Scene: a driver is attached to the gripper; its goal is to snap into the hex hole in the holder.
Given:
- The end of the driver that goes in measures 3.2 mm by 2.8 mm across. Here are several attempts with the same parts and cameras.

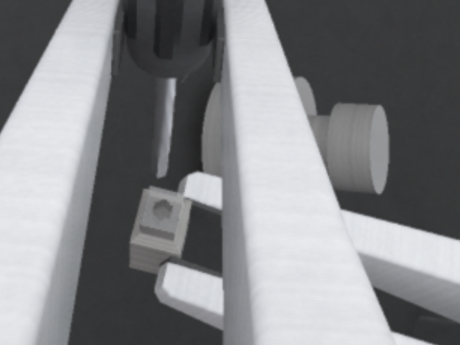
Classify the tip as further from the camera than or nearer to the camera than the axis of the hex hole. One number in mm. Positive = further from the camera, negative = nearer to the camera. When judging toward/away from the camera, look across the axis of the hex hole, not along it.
3.7

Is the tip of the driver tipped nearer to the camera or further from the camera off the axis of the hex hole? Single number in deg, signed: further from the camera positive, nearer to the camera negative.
0

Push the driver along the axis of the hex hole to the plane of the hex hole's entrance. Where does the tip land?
(157, 189)

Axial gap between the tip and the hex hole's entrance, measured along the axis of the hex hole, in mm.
9.7 mm

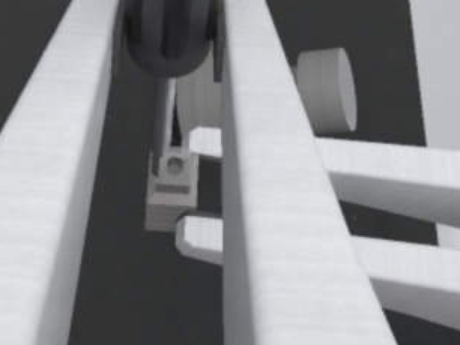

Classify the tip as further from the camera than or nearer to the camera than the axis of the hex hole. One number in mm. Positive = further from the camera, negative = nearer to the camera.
-4.4

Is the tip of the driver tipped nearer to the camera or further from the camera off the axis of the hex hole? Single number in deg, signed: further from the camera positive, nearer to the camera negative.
0

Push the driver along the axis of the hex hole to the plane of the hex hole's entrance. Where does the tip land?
(157, 187)

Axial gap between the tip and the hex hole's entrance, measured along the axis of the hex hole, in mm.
8.7 mm

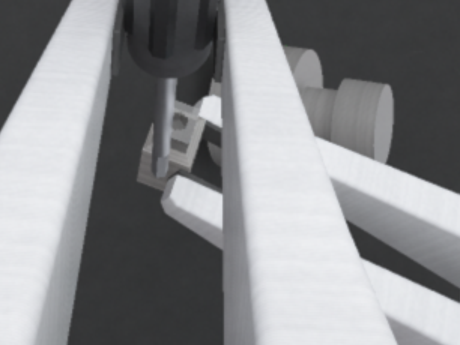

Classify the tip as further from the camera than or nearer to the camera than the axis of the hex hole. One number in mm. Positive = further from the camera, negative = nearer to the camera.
-10.3

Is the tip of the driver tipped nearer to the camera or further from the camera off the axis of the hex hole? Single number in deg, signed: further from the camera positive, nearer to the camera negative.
1

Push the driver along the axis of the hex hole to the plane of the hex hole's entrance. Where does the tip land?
(159, 170)

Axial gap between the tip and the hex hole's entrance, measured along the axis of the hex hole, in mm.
0.2 mm

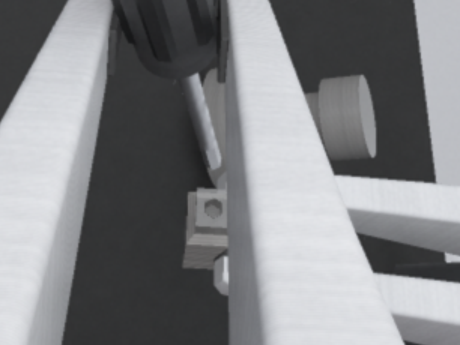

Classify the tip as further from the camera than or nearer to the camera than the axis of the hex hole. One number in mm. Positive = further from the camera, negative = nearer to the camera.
1.1

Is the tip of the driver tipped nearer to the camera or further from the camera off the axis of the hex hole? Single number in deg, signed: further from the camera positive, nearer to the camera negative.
4

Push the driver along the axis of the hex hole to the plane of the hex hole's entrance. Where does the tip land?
(206, 200)

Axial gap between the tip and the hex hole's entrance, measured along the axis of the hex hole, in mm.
20.2 mm

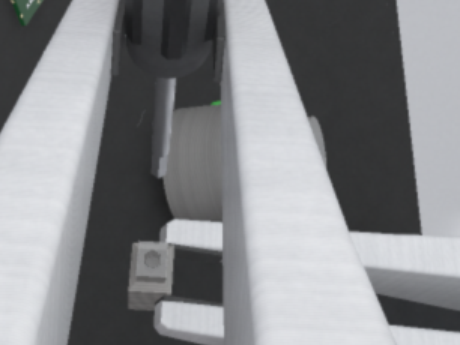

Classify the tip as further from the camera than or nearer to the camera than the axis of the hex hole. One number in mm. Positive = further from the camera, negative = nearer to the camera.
0.0

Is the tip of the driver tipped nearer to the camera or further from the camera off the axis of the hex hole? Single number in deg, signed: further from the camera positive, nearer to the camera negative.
0

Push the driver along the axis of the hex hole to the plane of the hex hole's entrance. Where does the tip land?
(152, 259)

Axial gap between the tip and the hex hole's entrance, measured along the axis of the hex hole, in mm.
53.6 mm

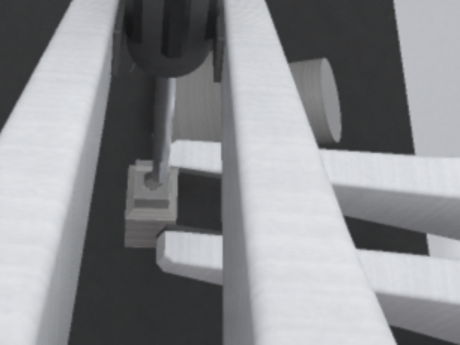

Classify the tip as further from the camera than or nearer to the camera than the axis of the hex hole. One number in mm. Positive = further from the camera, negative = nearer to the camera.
-2.1

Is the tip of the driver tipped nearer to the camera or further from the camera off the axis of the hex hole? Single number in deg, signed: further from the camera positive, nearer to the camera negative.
0

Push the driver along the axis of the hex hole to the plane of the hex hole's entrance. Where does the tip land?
(158, 191)

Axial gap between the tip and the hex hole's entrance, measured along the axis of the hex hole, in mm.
7.4 mm

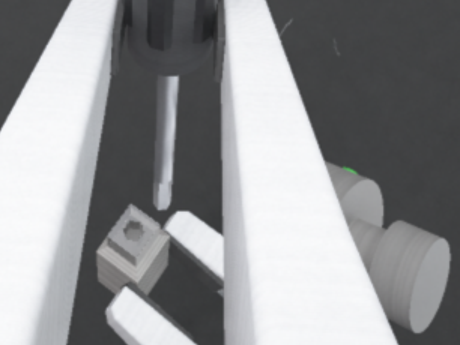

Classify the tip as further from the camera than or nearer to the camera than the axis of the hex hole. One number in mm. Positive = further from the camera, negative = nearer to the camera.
0.7

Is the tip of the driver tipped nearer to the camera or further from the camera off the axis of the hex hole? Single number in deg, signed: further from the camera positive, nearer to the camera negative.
-3

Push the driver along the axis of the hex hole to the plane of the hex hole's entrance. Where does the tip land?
(160, 227)

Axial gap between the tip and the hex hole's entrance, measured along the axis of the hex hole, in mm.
11.3 mm

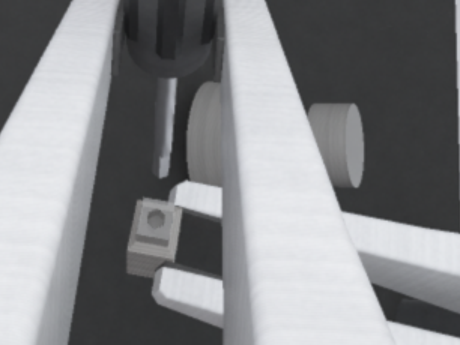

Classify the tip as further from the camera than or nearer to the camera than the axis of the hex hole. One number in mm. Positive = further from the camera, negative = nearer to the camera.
0.1

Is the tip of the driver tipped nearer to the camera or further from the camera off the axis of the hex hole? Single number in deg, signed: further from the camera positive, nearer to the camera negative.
0

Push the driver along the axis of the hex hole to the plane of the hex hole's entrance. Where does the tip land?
(157, 218)

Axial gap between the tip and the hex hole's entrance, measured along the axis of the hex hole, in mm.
25.9 mm
